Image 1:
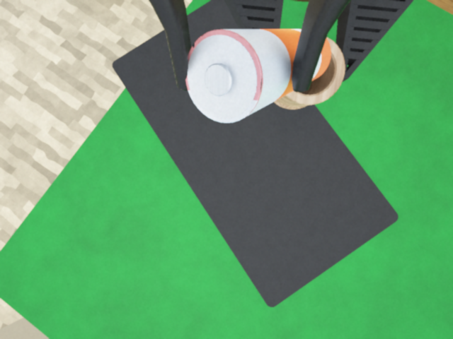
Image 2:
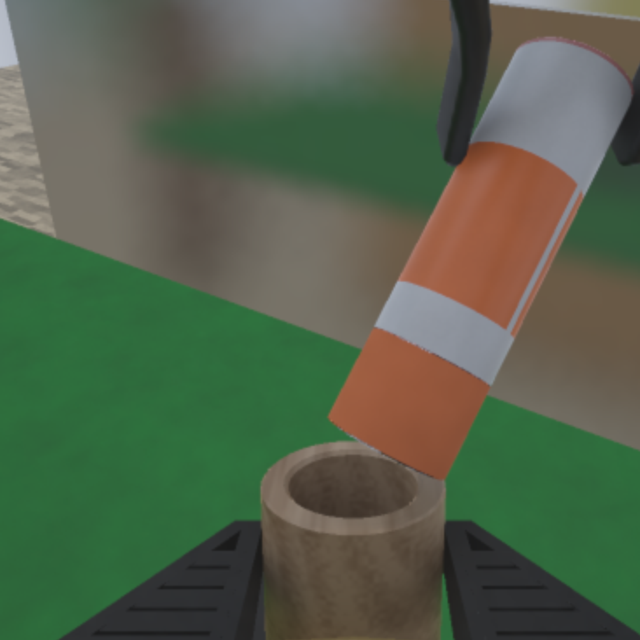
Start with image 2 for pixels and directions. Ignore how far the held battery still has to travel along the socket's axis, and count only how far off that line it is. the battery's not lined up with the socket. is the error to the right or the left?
to the right
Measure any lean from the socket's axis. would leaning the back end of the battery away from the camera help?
no
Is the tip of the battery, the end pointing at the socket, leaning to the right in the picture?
No
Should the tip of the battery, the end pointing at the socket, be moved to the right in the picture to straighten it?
Yes
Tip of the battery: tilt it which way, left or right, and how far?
27° to the right
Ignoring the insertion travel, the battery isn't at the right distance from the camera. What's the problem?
It's too close to the camera.
